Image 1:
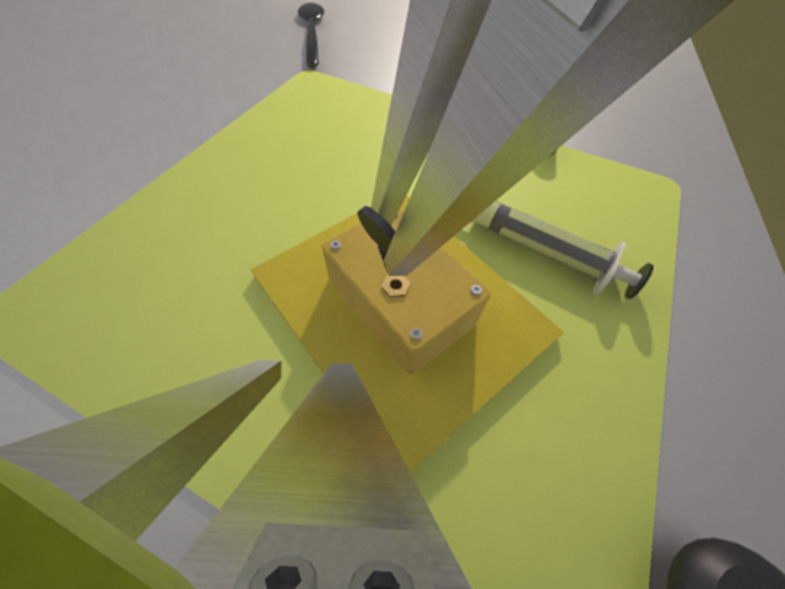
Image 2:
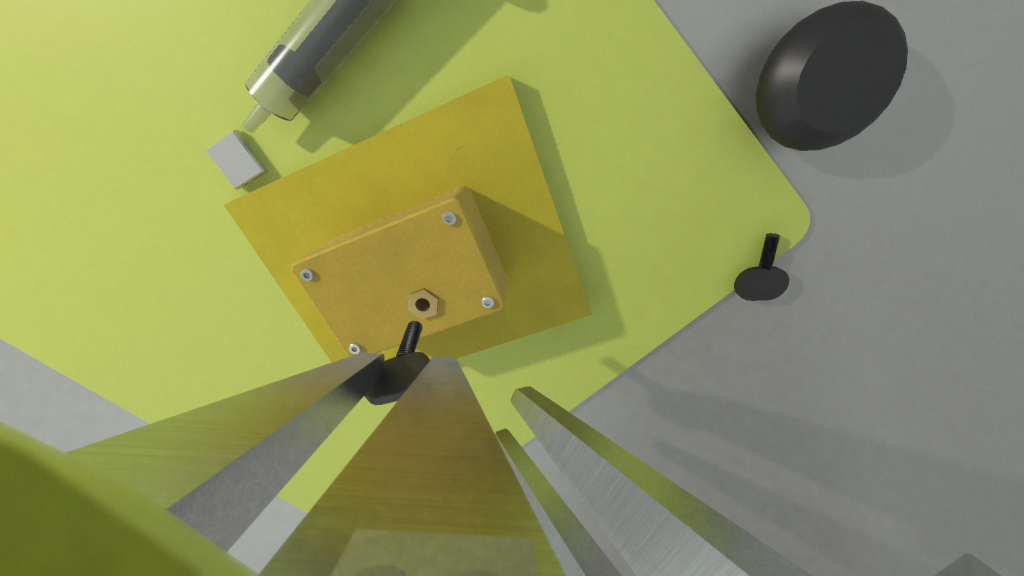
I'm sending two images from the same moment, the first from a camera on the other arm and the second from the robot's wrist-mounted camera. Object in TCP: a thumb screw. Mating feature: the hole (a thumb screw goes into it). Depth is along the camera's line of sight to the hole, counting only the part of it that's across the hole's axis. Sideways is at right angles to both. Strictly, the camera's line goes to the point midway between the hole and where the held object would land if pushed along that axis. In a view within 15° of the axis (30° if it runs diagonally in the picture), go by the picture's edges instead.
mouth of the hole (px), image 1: (396, 284)
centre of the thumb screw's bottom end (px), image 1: (392, 268)
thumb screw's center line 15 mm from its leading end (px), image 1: (384, 244)
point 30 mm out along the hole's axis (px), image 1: (399, 234)
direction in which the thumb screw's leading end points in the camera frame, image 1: [0.18, 0.49, 0.85]
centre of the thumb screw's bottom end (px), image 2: (415, 325)
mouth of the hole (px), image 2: (422, 304)
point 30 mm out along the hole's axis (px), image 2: (399, 353)
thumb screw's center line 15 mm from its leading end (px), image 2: (403, 359)
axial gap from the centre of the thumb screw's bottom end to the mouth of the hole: 11.3 mm
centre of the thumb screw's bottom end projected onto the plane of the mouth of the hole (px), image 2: (422, 309)
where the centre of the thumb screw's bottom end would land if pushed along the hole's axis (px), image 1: (391, 285)
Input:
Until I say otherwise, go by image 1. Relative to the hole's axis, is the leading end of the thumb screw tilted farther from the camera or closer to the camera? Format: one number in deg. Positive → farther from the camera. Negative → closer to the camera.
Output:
3
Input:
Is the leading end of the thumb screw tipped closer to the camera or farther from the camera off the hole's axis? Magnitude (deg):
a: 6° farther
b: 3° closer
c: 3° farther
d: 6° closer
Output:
c
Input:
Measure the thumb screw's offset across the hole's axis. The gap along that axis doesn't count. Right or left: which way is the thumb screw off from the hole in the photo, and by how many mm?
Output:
Left, 1.9 mm
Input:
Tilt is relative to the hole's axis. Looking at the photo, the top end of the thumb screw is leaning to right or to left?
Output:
left
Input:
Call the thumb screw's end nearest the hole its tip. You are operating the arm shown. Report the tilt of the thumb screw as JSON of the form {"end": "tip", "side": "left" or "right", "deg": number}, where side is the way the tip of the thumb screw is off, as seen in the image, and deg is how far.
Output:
{"end": "tip", "side": "right", "deg": 12}
